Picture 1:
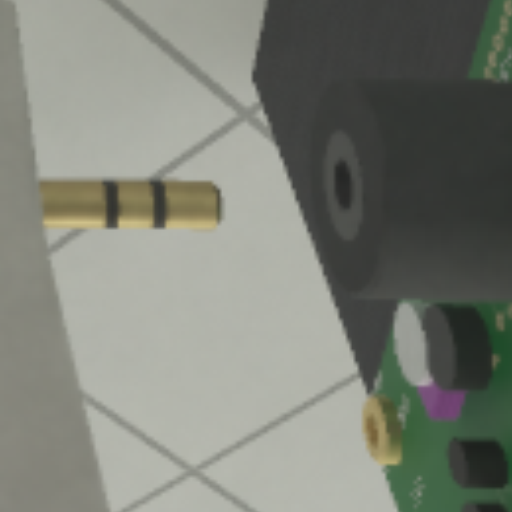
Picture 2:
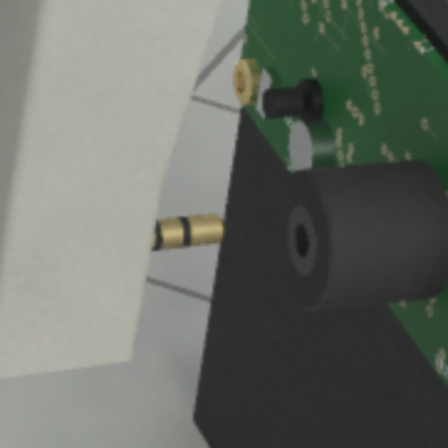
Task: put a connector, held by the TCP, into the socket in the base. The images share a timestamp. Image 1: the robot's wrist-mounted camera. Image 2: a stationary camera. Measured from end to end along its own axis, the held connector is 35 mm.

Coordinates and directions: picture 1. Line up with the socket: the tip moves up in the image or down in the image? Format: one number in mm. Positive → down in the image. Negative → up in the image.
-1.6
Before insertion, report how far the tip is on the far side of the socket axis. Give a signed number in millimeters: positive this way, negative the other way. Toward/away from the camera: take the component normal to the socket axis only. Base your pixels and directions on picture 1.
-2.0
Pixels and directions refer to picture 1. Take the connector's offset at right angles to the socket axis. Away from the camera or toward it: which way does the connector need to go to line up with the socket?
away
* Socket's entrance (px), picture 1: [343, 185]
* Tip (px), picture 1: [218, 205]
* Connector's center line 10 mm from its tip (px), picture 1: [84, 203]
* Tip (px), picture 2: [220, 227]
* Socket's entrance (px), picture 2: [302, 240]
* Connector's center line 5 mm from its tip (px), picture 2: [179, 232]
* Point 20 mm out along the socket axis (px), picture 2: [137, 255]
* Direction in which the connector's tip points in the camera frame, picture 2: [0.95, -0.12, 0.30]
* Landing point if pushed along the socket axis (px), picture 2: [304, 219]
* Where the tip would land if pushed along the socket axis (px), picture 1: [355, 207]
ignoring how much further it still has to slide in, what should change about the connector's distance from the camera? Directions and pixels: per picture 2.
make it farther
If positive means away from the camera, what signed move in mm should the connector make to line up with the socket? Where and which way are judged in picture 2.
+1.2 mm
